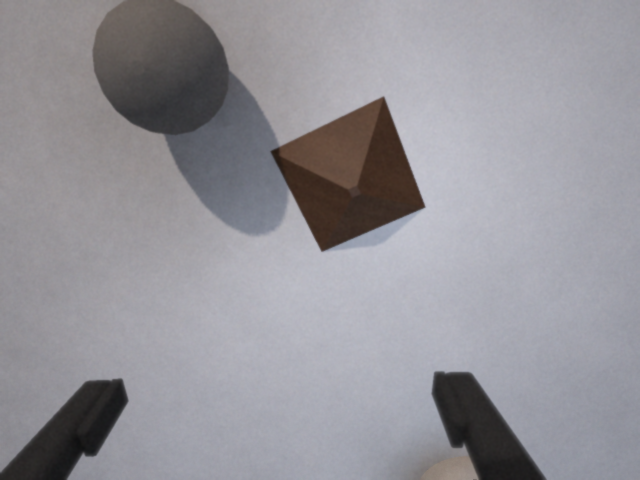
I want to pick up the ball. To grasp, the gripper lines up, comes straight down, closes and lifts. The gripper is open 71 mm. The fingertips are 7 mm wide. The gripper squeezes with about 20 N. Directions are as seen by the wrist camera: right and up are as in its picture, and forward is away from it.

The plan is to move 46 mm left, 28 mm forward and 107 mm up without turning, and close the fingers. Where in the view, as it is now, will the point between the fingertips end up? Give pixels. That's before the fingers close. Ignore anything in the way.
(139, 1)

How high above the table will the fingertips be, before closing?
28 mm

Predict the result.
It slips out as the fingers close.

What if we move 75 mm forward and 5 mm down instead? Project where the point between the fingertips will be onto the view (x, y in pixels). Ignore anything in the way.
(298, 328)
